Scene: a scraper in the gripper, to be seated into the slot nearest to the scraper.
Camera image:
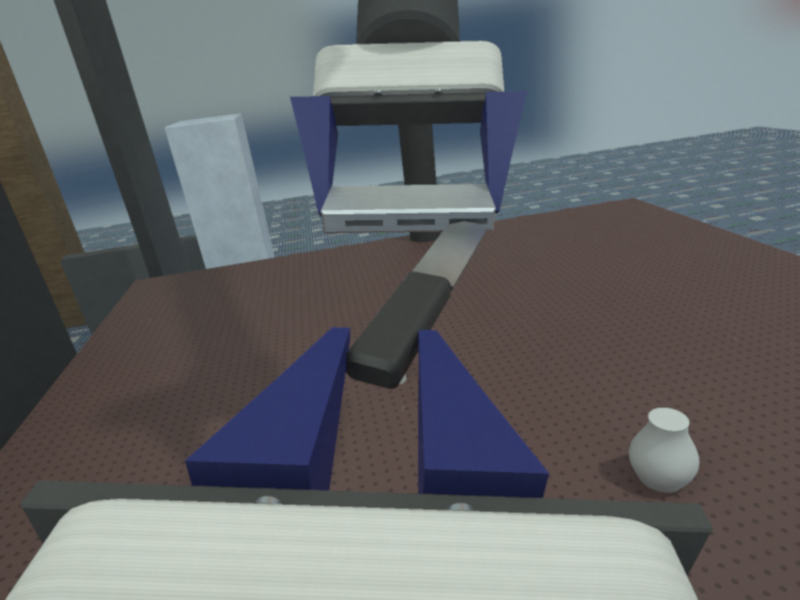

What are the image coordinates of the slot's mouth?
(468, 221)
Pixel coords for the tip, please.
(470, 223)
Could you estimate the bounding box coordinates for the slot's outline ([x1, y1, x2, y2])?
[448, 218, 487, 224]
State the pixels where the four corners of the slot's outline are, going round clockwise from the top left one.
(449, 218), (487, 218), (487, 224), (448, 224)
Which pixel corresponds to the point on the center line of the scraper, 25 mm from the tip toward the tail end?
(456, 244)
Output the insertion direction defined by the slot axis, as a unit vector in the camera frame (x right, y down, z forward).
[0.03, -0.52, 0.86]
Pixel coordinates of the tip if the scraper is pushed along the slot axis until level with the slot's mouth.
(468, 214)
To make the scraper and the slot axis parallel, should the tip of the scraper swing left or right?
Left
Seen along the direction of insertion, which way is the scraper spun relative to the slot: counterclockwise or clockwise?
It's spun clockwise.
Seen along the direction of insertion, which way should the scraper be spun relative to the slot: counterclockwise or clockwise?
It should be spun counterclockwise.
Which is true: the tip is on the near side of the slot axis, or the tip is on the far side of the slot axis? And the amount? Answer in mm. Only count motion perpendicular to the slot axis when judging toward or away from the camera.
Near side, 3.4 mm
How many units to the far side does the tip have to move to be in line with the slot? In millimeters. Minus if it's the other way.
3.4
